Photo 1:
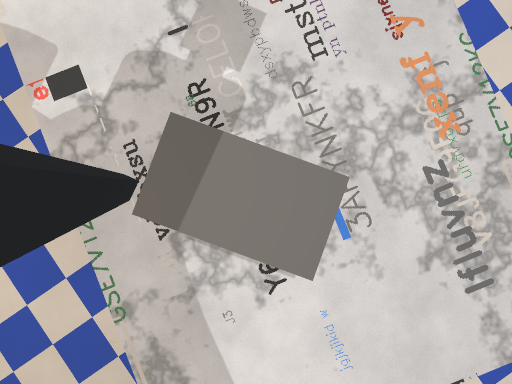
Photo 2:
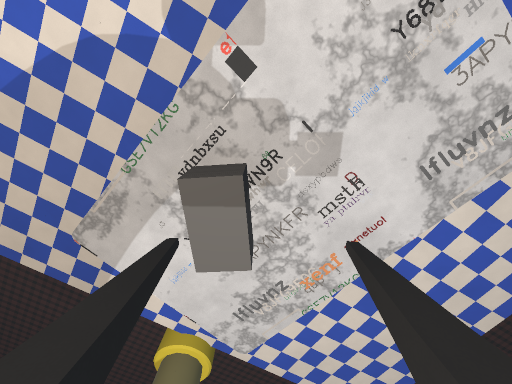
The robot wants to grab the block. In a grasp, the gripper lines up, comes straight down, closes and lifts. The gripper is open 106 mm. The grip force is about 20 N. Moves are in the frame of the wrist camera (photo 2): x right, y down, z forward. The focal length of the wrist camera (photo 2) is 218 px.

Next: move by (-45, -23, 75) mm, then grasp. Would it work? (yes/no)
yes
